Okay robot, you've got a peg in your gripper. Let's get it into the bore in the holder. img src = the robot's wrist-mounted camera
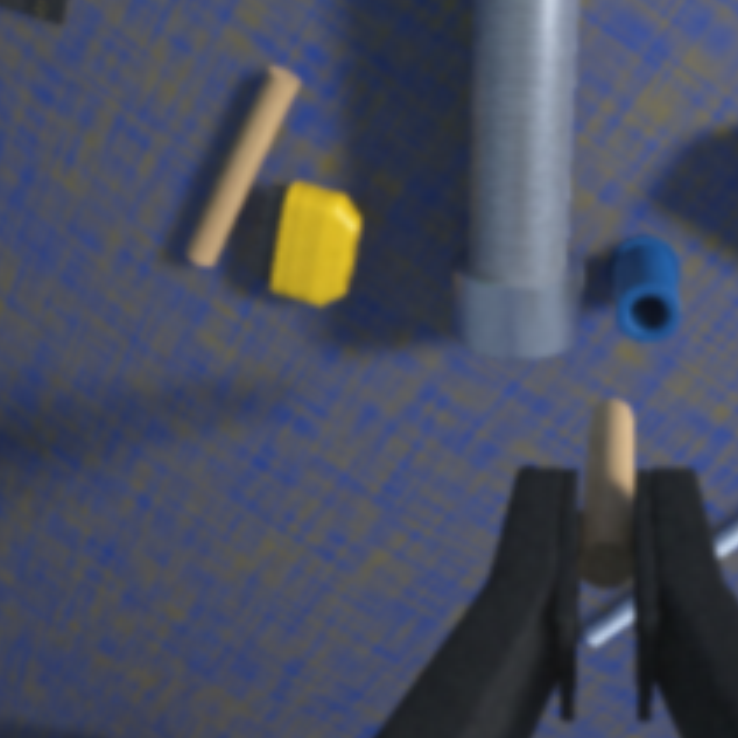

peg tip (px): (611, 418)
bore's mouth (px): (648, 314)
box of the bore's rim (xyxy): [629, 297, 667, 331]
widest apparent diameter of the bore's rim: 38 px
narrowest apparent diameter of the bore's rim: 35 px
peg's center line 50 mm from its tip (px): (606, 531)
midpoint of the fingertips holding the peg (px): (606, 519)
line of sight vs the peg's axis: 23°
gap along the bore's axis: 31.5 mm
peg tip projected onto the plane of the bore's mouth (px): (610, 353)
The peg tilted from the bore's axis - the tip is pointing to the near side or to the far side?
far side
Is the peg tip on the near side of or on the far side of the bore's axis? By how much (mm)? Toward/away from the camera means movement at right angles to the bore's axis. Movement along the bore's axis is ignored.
far side, 10.4 mm
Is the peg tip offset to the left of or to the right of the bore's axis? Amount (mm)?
left, 9.8 mm
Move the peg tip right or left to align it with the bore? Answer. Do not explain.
right
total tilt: 8°
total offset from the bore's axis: 14.3 mm
